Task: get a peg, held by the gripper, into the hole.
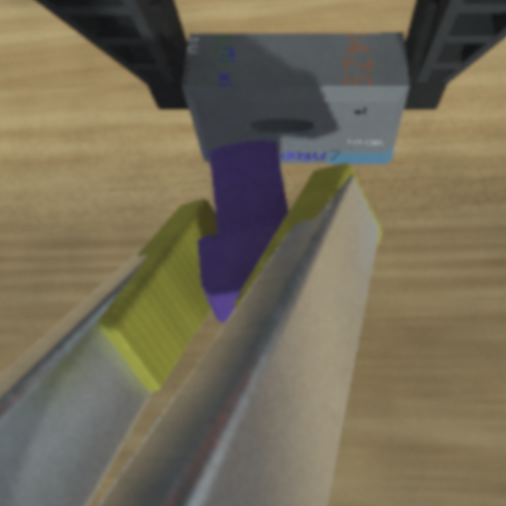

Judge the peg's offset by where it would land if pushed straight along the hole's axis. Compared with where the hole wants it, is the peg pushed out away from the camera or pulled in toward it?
Pulled in

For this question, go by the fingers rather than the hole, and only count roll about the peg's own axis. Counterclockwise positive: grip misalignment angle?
-32°

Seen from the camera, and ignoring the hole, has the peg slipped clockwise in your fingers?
Yes

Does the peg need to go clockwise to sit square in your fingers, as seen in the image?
No

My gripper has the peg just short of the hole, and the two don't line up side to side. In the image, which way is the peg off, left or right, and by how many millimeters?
Left, 7.5 mm

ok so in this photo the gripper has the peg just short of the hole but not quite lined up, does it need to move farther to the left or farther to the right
farther to the right

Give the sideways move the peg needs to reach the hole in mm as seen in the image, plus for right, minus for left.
+7.5 mm

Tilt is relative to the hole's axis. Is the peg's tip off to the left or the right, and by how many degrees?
The left, 10°

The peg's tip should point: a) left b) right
b
